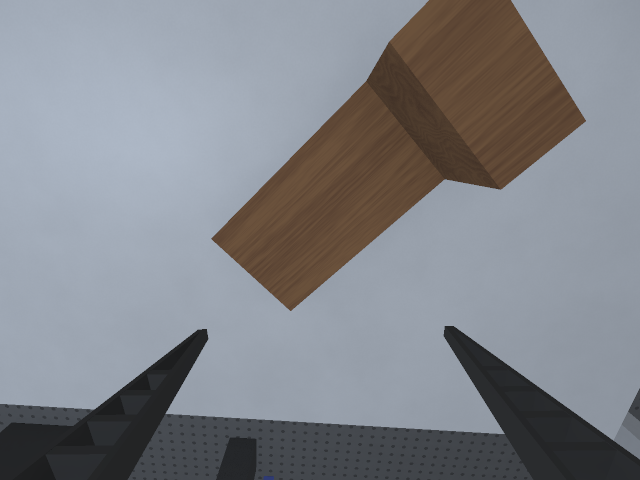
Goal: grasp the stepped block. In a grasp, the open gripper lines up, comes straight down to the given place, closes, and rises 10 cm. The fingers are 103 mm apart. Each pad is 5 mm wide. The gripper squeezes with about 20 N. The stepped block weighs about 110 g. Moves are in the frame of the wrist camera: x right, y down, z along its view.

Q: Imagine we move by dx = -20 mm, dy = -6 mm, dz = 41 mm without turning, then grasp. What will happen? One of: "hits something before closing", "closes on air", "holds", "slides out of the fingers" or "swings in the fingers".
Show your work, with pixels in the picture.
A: Open fingertips: [201, 299] and [377, 297]
Their height above the table: 7 mm
Way in: clear.
The fingers overlap it by 4 mm from their tips.
They meet a corner or a slope.
That's too steep for friction to hold.
Answer: slides out of the fingers
